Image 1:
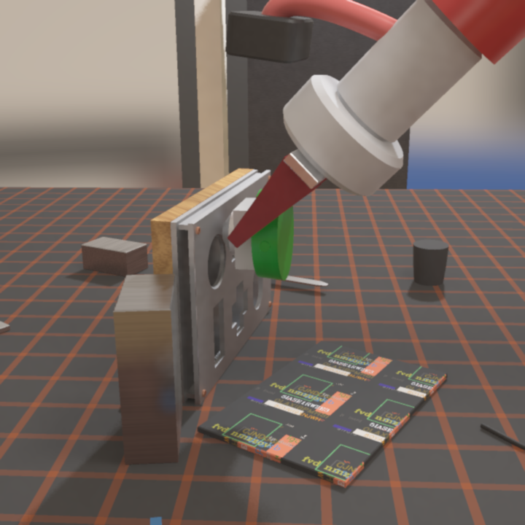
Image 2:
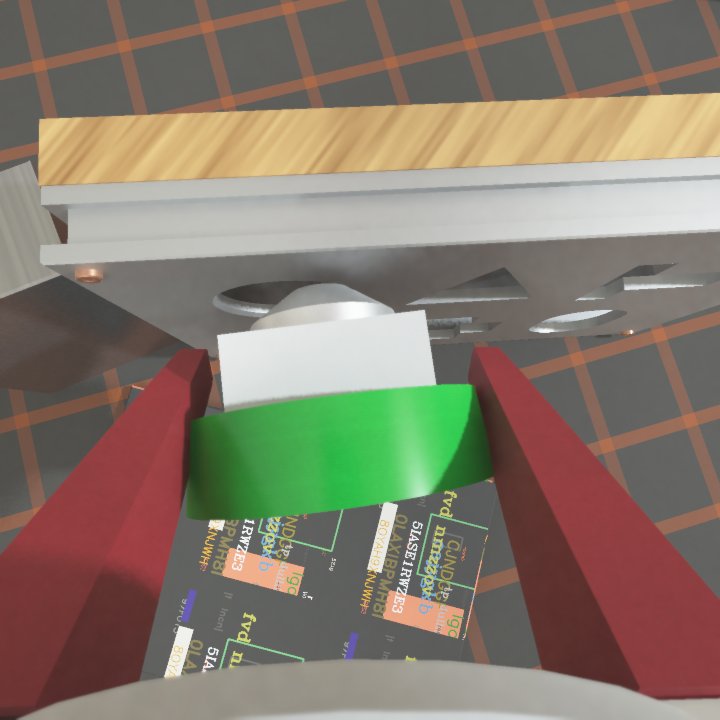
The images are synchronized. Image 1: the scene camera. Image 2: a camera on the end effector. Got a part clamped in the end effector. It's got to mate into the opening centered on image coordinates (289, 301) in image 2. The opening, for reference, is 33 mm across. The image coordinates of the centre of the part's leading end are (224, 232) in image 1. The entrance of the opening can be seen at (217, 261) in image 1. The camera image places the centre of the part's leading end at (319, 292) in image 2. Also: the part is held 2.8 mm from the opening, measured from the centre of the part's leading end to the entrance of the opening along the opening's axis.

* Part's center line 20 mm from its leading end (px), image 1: (255, 233)
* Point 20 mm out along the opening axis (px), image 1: (247, 263)
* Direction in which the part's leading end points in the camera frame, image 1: [-0.98, -0.03, 0.21]
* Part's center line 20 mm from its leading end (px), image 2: (331, 389)
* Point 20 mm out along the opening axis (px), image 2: (293, 386)
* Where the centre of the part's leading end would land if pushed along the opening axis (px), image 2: (318, 279)
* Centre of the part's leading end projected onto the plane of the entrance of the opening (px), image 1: (220, 231)

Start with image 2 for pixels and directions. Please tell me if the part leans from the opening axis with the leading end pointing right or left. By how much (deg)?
4° left

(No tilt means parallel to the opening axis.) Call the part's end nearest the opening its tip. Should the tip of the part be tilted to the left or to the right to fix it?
The tip should be tilted to the right.

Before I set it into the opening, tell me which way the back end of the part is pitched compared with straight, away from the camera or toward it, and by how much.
Toward the camera by 2°

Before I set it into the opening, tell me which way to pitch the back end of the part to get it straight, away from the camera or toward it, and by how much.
Away from the camera by 2°

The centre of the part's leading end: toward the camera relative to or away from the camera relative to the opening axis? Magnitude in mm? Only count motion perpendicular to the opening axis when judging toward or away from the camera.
17.7 mm toward

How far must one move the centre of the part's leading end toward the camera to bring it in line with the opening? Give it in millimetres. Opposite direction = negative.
-17.7
